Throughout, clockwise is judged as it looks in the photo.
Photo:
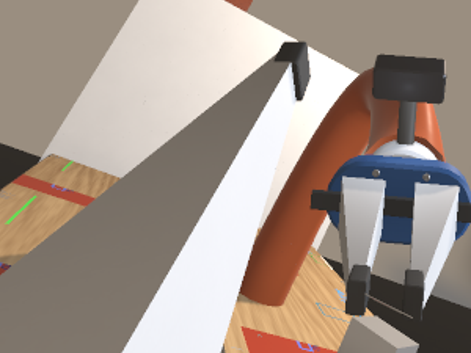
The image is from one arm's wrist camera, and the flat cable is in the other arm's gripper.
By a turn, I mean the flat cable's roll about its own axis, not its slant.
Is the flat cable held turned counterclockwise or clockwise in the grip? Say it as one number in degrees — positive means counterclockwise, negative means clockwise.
-19
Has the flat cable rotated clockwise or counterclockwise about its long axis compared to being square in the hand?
Clockwise
